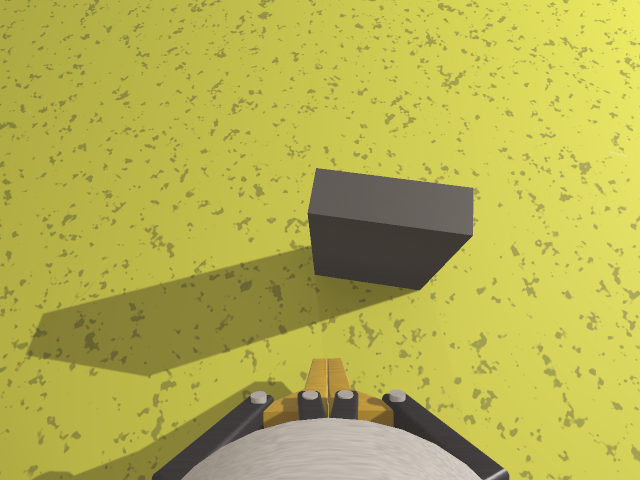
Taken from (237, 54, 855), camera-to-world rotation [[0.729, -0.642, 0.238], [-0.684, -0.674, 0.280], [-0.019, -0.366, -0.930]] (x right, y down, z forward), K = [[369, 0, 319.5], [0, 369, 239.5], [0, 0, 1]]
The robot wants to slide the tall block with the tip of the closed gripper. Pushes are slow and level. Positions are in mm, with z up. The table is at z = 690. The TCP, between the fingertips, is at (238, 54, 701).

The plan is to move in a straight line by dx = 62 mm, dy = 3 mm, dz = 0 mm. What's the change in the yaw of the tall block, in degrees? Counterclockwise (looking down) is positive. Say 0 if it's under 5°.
26

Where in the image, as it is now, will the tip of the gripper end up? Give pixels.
(427, 271)

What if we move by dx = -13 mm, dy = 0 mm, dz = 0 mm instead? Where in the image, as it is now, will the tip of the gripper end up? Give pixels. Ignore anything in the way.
(302, 407)

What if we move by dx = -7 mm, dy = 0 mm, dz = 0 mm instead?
(313, 396)

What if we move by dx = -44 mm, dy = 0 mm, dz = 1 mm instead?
(239, 472)

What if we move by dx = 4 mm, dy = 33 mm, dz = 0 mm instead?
(280, 313)
